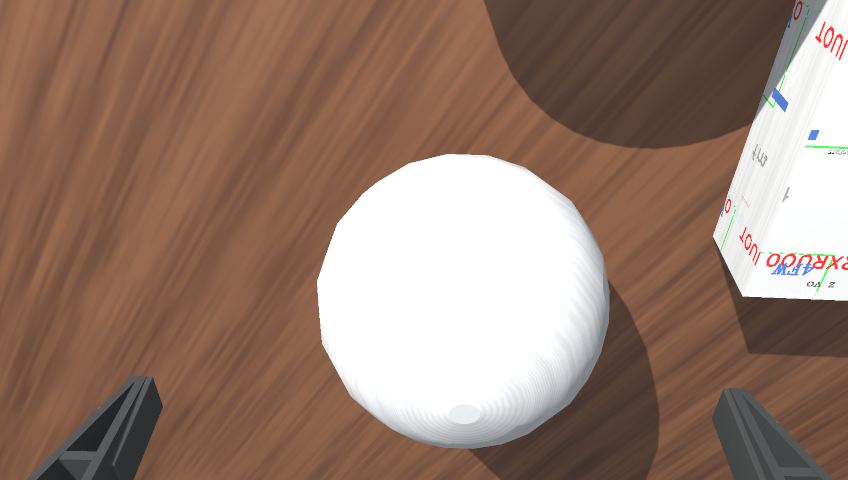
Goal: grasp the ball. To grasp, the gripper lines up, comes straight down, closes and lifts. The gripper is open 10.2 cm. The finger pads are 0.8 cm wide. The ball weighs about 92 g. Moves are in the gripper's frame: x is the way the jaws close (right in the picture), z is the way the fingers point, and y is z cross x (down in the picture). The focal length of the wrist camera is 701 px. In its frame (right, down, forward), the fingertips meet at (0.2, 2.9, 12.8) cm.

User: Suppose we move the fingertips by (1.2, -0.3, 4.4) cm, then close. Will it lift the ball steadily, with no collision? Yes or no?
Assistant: Yes
